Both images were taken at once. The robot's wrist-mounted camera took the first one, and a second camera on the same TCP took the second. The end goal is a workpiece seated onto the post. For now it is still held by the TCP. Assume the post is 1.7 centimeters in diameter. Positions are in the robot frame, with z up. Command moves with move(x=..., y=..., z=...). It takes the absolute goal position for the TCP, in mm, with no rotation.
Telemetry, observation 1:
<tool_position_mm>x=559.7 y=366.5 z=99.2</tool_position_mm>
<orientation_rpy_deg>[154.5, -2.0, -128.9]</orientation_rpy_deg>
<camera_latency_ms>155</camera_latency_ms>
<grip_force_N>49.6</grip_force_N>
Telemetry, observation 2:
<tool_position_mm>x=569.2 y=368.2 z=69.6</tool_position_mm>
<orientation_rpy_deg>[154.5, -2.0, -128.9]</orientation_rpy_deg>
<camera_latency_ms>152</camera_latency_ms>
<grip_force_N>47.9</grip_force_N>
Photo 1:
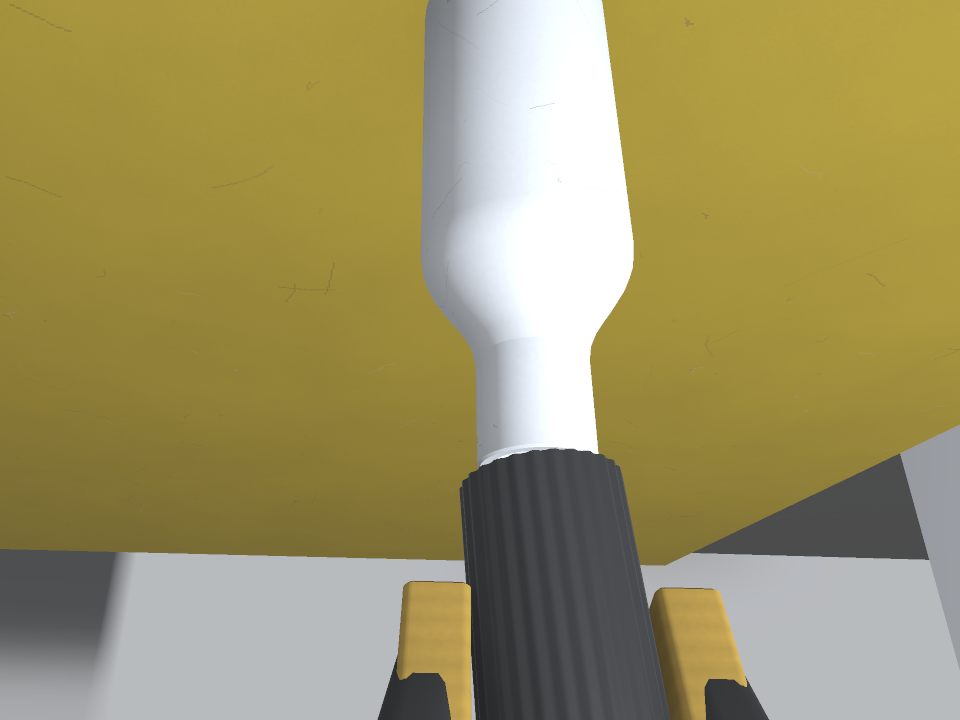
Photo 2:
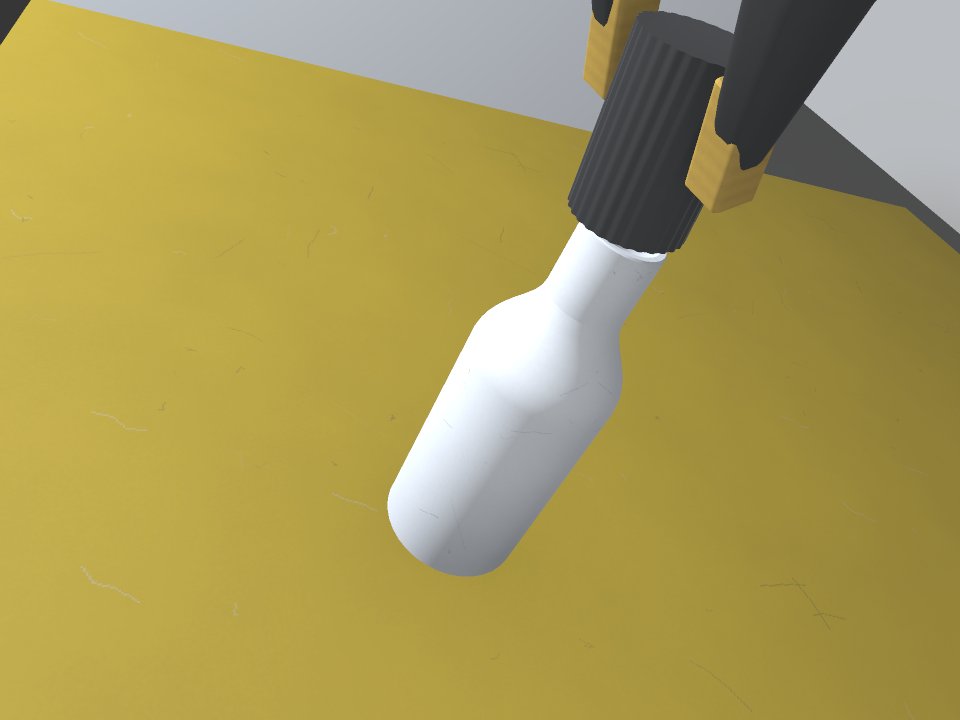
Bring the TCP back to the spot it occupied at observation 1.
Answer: move(x=559.7, y=366.5, z=99.2)

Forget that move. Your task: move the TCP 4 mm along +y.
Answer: move(x=569.2, y=372.2, z=69.6)

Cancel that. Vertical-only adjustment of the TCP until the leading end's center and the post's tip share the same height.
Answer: move(x=569.2, y=368.2, z=66.1)
